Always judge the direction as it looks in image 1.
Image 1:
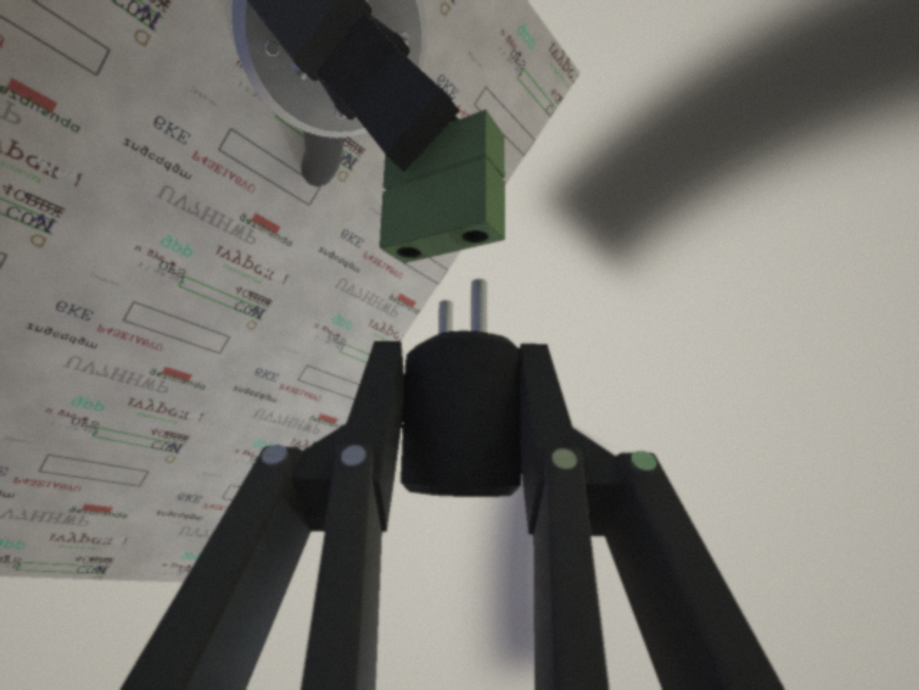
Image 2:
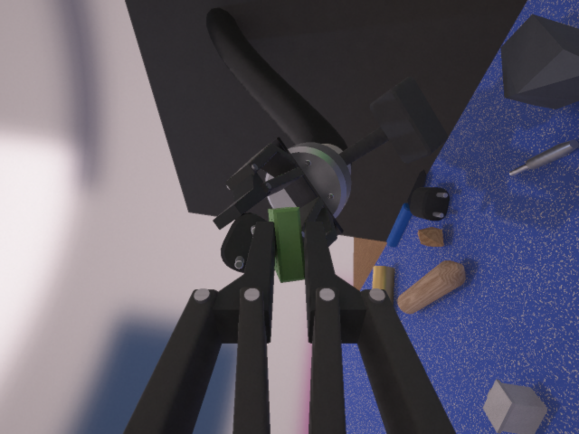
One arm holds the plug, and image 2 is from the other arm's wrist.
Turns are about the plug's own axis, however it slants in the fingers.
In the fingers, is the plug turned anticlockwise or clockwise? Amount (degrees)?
28° clockwise
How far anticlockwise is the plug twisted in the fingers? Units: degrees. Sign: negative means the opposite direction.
-28
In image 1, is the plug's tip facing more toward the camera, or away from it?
away
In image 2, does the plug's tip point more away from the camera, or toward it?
toward
